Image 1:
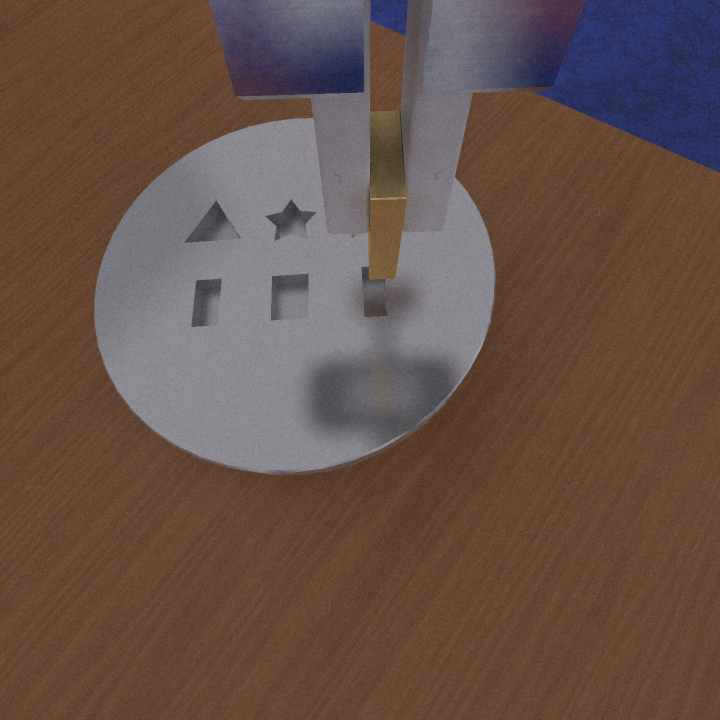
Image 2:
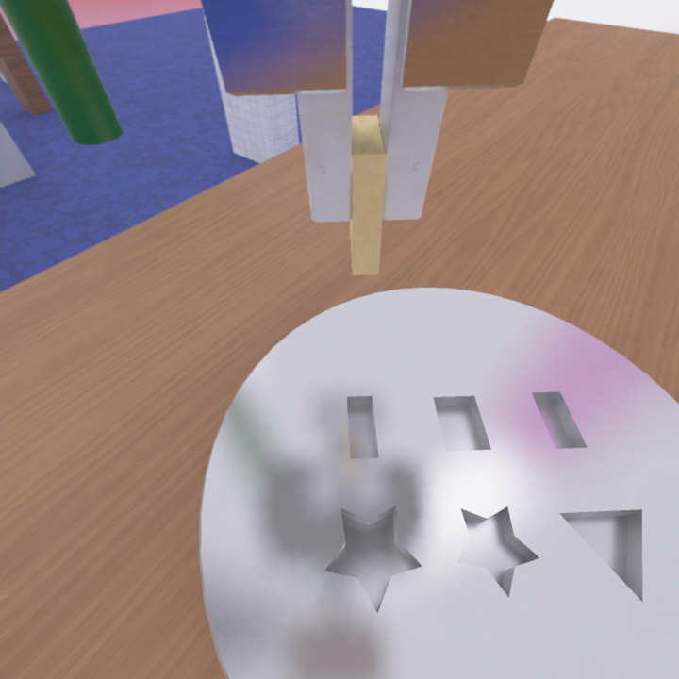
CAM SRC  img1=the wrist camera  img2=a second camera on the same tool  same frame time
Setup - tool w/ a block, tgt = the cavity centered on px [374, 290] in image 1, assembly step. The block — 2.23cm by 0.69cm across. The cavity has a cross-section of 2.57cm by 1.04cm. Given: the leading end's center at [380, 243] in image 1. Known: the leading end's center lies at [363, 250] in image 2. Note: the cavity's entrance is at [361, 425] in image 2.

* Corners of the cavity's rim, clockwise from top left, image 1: [361, 267], [383, 265], [387, 315], [364, 317]
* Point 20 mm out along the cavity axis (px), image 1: [373, 265]
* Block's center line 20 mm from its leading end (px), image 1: [383, 190]
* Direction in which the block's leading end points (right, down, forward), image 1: [0.02, 0.30, 0.95]
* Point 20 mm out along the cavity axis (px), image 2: [364, 399]
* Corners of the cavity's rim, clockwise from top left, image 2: [346, 396], [372, 395], [378, 458], [350, 459]
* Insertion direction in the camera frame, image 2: [-0.01, 0.63, 0.77]
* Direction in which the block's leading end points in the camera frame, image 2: [0.02, 0.66, 0.75]
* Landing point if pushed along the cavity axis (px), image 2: [354, 377]
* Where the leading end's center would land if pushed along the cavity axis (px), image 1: [380, 335]

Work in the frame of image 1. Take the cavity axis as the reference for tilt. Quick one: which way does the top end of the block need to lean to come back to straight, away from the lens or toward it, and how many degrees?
Away from the lens, 1.7°

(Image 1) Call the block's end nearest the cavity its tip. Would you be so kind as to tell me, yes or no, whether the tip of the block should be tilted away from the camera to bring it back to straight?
No

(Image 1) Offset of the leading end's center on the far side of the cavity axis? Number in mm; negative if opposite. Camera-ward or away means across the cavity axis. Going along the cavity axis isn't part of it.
-22.1

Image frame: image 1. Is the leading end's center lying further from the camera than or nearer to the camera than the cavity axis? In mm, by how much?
22.1 mm nearer

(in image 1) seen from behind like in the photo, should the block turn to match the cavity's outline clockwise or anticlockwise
anticlockwise

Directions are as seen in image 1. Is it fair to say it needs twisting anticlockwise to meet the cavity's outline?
Yes

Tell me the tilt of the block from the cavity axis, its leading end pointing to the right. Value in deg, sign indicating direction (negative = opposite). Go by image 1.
-1.9

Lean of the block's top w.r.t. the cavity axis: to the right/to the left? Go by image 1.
Right

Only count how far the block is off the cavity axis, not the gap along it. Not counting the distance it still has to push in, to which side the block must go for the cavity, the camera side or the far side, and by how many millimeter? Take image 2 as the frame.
To the camera side, 21.8 mm.
